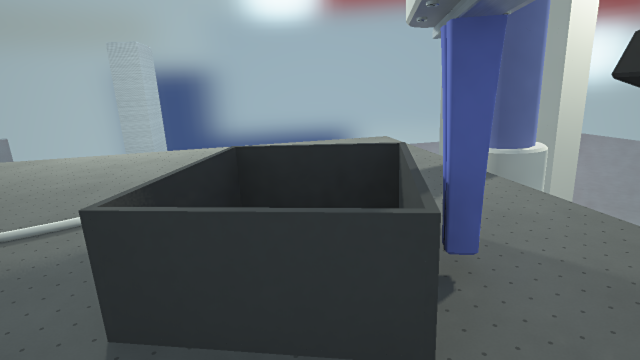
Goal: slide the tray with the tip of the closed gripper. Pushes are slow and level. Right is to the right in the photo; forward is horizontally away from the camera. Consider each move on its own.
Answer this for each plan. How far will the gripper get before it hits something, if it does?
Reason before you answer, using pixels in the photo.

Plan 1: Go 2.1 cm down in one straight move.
Path of the gripper's tip: [459, 249] to [457, 286]
Height above the table: 1.0 cm to -1.0 cm
After 1.0 cm, a finger hits the table at [473, 269].
Answer: About 1.0 cm

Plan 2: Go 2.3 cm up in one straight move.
Path of the gripper's tip: [459, 249] to [461, 205]
Height above the table: 1.0 cm to 3.3 cm
Nothing is in the way.
Answer: All the way

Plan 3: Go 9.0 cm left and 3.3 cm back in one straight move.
Path of the gripper's tip: [459, 249] to [269, 293]
Height above the table: 1.0 cm to 1.0 cm
After 1.6 cm, a finger hits the tray at [417, 169].
Answer: About 1.6 cm

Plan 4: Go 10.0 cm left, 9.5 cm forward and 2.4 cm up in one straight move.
Path of the gripper's tip: [459, 249] to [277, 170]
Height above the table: 1.0 cm to 3.4 cm
After 1.8 cm, a finger hits the tray at [413, 161].
Answer: About 1.8 cm
